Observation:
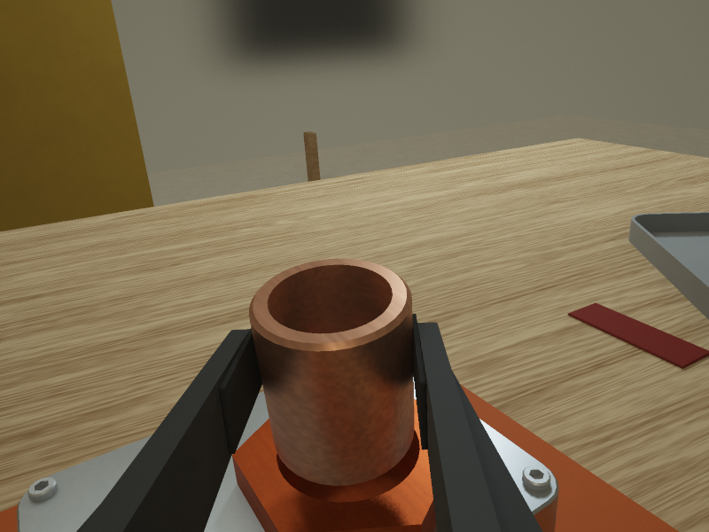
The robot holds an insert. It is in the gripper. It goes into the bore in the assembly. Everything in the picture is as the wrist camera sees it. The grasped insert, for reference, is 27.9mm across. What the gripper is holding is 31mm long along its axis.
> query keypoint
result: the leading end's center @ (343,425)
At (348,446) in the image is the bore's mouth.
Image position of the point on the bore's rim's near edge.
(353,501)

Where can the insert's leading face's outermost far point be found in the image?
(339,378)

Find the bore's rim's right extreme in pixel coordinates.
(418,438)

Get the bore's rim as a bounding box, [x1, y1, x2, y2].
[276, 402, 419, 502]

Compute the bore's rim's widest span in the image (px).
143 px

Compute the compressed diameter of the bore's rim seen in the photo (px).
99 px

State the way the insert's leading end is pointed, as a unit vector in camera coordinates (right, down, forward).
[0.07, 0.87, 0.48]

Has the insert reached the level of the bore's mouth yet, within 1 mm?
No

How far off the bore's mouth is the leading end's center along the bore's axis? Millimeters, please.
10.9 mm

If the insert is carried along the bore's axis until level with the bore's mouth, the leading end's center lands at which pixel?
(347,468)

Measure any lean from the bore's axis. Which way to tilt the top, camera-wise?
Away from the camera.

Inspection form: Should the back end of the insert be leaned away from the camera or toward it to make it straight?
The back end should be leaned 7° away from the camera.

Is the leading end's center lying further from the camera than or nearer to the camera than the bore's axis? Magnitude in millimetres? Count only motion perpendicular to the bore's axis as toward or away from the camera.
Nearer, 6.8 mm

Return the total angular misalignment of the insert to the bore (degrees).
7°
